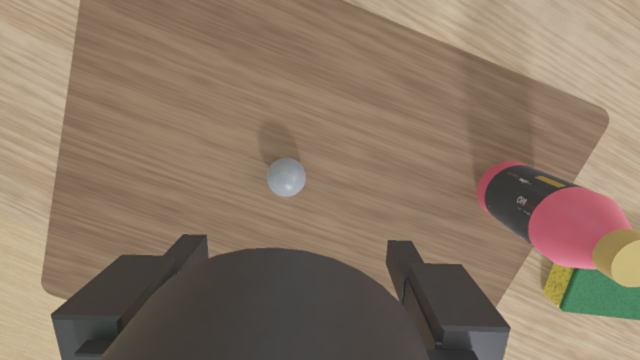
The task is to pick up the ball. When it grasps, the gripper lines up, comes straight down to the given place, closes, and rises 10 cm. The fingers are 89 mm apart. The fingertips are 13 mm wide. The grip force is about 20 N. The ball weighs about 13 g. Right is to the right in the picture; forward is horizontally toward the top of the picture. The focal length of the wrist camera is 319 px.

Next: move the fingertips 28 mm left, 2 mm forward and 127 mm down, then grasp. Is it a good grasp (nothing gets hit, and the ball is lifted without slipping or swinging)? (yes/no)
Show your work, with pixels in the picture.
Open fingertips: [225, 174] and [326, 177]
Their height above the table: 20 mm
Way in: clear.
The fingers overlap it by 15 mm from their tips.
Width at the pads: 32 mm
Once gripped, the pads press on it about 10° from head-on.
Weight: about 13 g
Center of mass: [286, 177], 2 mm horizontally from the middle of where it's gripped
The pads can hold that.
Answer: yes
